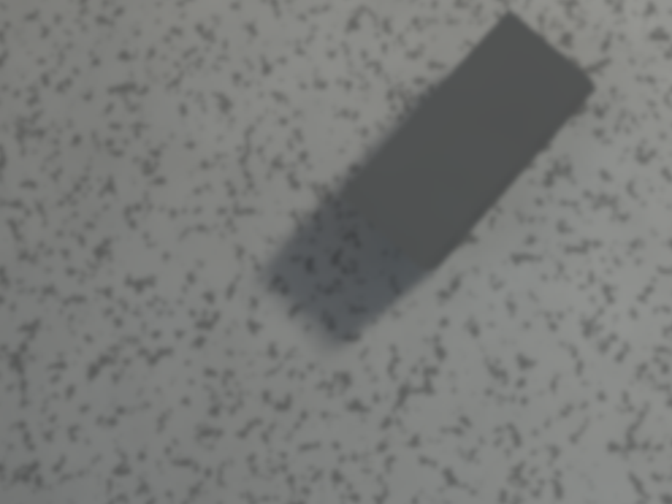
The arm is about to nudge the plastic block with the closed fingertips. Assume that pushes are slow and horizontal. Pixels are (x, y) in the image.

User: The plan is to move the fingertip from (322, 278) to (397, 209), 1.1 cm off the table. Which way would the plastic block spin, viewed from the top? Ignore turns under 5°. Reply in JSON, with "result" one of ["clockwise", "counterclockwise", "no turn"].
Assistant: {"result": "no turn"}
